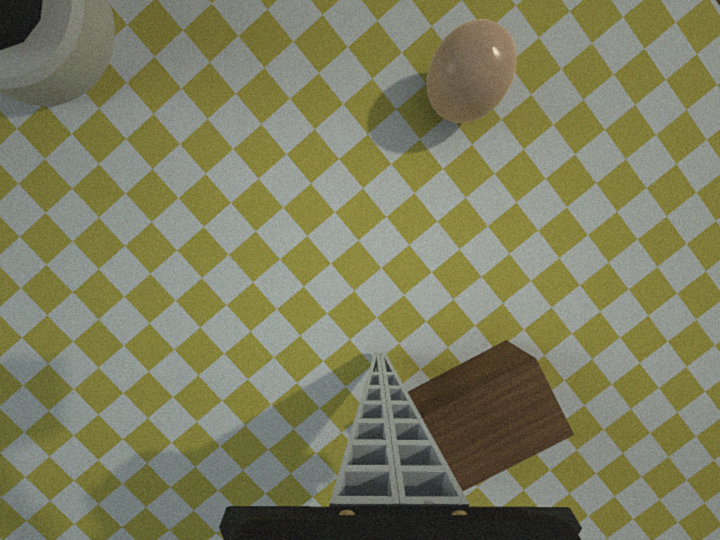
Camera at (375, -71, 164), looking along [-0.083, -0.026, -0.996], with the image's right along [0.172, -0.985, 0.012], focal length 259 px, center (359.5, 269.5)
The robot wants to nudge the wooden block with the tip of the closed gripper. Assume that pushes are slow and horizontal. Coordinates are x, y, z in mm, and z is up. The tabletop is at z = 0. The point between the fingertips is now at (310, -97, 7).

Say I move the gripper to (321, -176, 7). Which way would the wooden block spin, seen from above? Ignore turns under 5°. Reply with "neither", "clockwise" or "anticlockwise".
clockwise

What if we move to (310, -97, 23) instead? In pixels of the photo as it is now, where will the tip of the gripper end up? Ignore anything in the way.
(382, 368)

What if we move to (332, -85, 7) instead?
(366, 319)

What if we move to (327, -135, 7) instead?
(443, 340)

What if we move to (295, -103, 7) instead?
(384, 380)
